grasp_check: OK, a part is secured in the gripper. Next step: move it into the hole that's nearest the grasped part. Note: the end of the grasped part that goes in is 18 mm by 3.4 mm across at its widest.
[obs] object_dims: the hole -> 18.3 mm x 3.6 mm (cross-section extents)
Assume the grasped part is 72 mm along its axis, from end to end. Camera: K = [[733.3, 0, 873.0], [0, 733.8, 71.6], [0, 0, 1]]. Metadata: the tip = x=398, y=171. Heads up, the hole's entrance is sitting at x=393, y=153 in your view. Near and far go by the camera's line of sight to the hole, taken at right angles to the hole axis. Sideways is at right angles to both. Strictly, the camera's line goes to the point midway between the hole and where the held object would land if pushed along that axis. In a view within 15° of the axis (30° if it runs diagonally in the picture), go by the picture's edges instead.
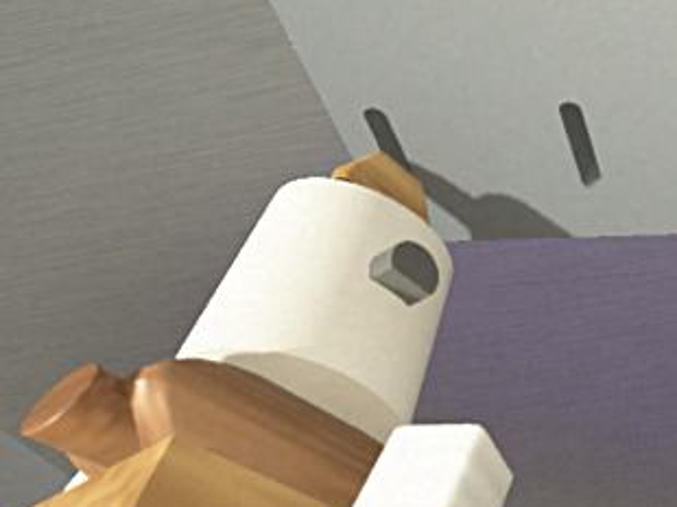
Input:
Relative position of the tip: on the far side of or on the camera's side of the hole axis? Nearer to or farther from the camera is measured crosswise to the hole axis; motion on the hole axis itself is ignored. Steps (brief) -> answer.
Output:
Tip at x=398, y=171, hole at x=393, y=153
Gap along the axis ≈ 0.8 mm
Pushed straight in, it lands at x=401, y=168
Its miss has a component of 9.0 px away from the camera
Scale that way ≈ 4.37 px/mm
Offset = 9.0 / 4.37 = 2.1 mm
Answer: Far side
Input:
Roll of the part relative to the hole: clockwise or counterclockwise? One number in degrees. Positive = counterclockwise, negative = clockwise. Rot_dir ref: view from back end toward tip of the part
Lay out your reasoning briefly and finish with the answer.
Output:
Across its tip, its midline runs from x=376, y=152 to x=420, y=189
Matched to the hole, that would run from x=387, y=148 to x=409, y=193
So it's rolled about 22° counterclockwise
Answer: +22
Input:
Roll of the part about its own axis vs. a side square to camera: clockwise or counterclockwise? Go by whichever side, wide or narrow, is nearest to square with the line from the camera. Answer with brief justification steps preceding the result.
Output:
Across its tip, its midline runs from x=376, y=152 to x=420, y=189
Square to the camera, that would run from x=365, y=162 to x=431, y=179
So it's rolled about 33° clockwise
Answer: Clockwise
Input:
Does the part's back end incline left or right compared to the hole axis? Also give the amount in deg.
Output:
Right, 10 degrees
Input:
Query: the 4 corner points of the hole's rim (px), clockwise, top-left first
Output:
x=360, y=109, x=383, y=108, x=423, y=194, x=402, y=194
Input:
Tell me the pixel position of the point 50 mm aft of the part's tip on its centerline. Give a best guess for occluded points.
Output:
x=276, y=459
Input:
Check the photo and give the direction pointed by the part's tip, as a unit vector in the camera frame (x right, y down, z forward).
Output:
[-0.25, -0.53, 0.81]
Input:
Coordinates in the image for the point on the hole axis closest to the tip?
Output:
x=390, y=156
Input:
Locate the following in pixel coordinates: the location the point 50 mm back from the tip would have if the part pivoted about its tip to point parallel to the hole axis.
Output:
x=154, y=471
